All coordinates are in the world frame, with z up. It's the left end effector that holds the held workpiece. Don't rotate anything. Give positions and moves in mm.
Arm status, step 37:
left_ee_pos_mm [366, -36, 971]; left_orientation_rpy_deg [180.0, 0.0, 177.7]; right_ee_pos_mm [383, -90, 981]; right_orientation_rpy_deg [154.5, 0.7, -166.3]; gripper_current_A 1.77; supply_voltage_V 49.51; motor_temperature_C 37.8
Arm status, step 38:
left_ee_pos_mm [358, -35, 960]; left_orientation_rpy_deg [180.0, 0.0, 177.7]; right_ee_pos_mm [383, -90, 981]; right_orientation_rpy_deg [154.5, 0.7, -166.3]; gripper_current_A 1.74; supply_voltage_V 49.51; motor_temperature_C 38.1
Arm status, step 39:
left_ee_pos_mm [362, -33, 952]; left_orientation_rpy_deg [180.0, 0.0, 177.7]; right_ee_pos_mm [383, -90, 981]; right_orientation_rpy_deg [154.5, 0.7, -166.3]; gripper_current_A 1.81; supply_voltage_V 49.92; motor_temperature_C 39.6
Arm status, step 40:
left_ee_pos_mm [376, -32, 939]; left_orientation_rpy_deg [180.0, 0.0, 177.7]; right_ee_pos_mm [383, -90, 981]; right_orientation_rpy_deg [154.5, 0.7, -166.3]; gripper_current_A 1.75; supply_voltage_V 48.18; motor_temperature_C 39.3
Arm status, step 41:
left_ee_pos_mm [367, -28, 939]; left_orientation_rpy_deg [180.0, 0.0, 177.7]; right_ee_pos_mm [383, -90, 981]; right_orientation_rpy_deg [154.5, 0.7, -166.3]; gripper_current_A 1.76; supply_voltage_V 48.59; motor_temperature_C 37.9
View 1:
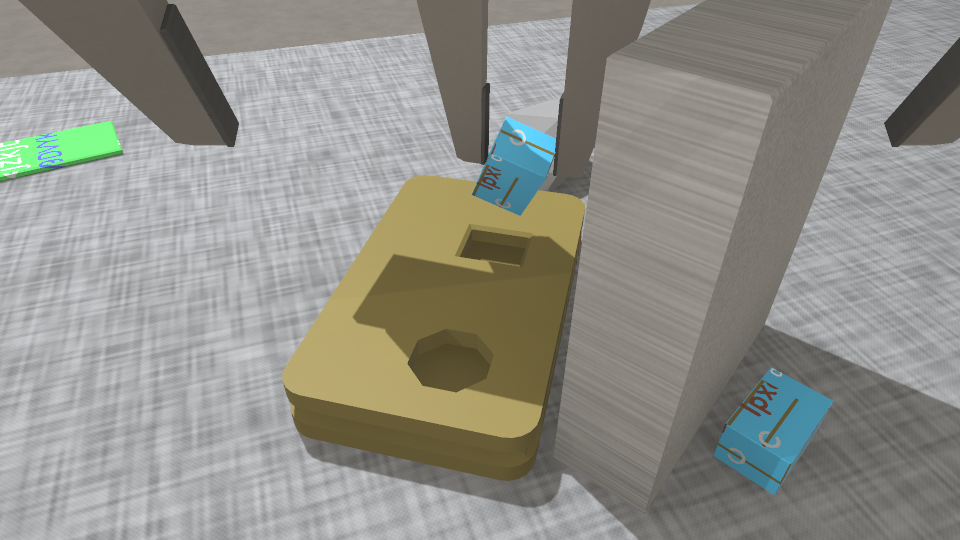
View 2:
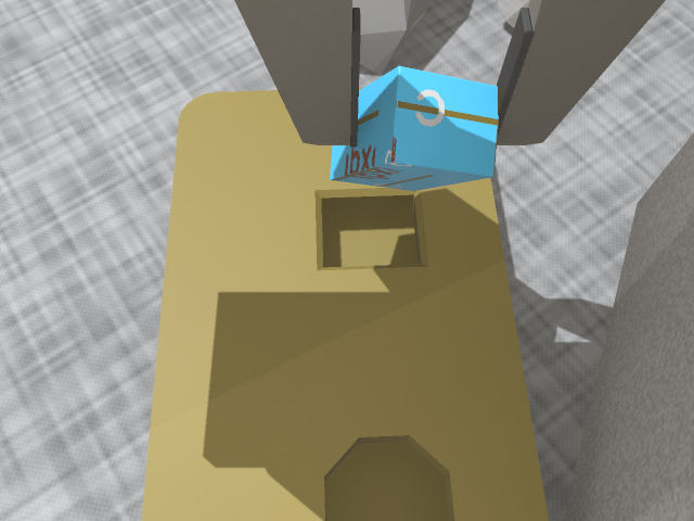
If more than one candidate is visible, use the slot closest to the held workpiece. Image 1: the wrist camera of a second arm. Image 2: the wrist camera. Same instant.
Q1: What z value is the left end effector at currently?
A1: 939 mm
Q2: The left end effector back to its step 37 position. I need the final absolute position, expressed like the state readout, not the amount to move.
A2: [366, -36, 971]
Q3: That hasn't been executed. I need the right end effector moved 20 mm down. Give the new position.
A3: [383, -90, 961]
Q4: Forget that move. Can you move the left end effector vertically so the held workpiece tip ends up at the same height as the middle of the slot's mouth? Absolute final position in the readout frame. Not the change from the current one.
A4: [367, -28, 924]
